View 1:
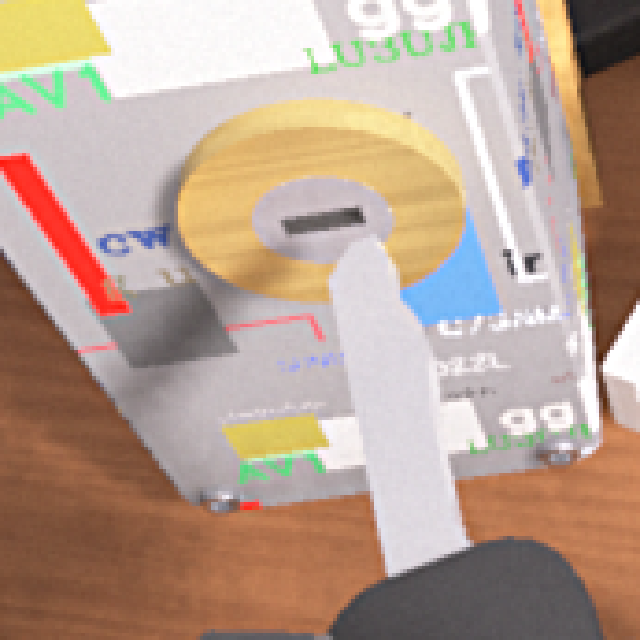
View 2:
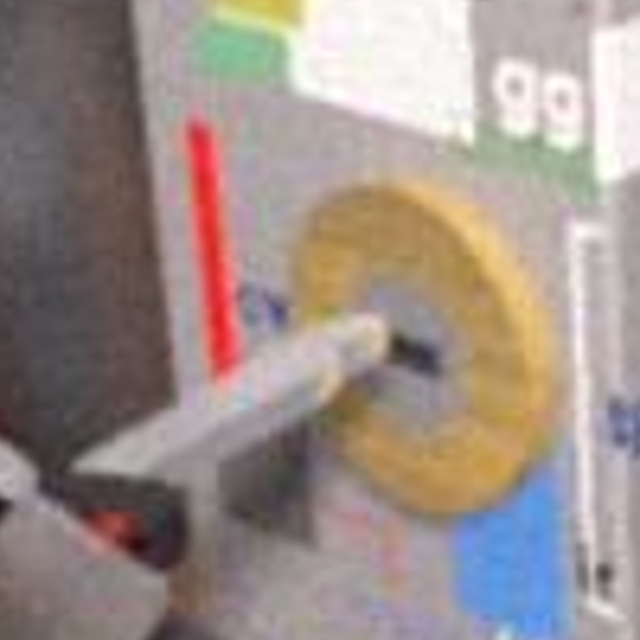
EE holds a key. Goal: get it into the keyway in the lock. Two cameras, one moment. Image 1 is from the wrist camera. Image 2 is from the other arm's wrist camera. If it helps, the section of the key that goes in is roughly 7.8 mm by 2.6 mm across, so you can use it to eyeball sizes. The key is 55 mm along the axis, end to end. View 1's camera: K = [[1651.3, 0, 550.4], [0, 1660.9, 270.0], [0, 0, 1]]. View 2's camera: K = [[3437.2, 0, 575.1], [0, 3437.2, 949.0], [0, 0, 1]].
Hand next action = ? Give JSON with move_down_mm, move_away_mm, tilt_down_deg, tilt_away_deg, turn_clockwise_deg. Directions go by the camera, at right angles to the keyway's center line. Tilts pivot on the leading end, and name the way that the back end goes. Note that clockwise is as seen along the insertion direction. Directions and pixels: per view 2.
{"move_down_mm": 2.5, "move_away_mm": 8.7, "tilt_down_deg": -4, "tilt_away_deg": 9, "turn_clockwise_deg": 7}
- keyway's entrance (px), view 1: (323, 221)
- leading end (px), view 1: (368, 246)
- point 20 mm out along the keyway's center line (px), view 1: (320, 395)
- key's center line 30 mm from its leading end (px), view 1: (431, 529)
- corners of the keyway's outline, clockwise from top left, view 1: (279, 219), (359, 206), (366, 223), (287, 236)
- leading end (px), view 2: (373, 331)
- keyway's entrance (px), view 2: (405, 352)
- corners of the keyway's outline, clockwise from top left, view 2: (369, 324), (439, 348), (441, 381), (371, 356)
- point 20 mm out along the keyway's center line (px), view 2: (226, 436)
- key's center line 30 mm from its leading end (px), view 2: (135, 476)
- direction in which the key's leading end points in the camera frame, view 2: [0.53, -0.47, 0.70]
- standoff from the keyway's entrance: 9 mm
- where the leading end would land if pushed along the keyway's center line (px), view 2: (454, 294)
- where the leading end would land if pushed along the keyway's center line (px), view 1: (367, 169)

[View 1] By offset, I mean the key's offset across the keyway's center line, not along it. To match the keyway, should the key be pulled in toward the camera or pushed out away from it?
Pushed out

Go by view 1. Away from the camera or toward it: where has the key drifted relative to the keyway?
Toward it
